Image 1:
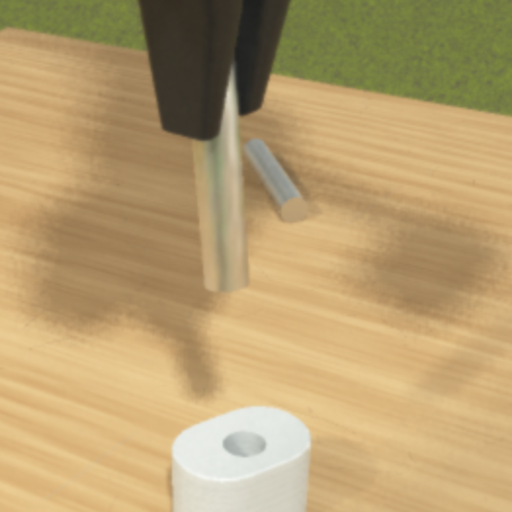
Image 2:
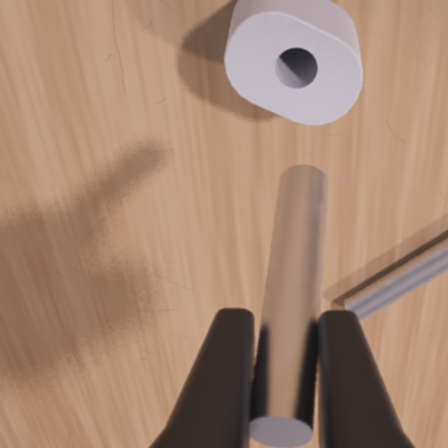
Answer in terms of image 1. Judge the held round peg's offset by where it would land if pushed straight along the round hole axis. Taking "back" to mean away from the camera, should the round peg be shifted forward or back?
forward
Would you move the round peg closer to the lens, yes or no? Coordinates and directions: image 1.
Yes
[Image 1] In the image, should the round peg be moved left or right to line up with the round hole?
Right
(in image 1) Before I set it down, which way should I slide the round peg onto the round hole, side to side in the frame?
Right
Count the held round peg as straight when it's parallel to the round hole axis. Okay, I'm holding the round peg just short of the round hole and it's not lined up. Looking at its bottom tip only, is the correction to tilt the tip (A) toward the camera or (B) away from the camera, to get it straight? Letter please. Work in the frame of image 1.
B
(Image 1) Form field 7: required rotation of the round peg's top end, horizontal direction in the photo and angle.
Right, 5°
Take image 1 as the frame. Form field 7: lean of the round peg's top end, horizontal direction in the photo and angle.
Left, 5°
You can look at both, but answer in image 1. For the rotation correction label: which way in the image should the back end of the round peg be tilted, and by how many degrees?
Right, 5°
